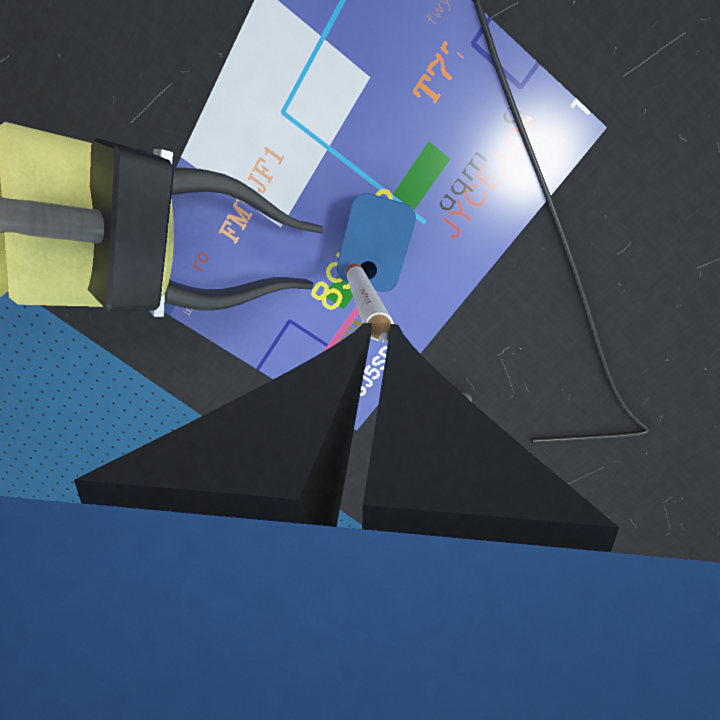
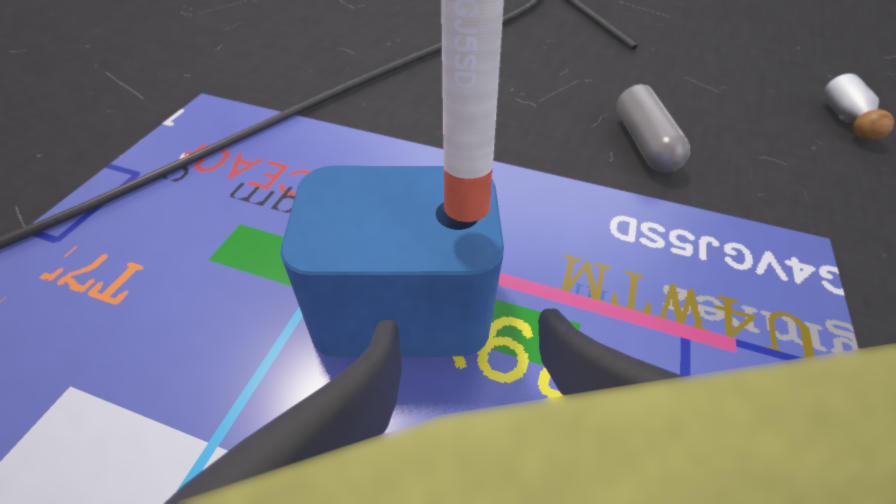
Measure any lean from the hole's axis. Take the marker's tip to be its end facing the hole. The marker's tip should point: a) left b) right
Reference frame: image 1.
b

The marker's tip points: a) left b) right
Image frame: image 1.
a

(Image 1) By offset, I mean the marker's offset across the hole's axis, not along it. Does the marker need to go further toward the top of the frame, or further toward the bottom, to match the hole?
Further toward the bottom

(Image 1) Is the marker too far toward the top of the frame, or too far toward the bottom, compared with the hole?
Too far toward the top

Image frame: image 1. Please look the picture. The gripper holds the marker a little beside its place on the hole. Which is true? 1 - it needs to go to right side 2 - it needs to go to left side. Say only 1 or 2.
1

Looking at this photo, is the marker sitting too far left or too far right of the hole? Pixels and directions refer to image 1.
It's sitting too far left.

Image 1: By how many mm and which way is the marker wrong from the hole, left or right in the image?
9.7 mm left
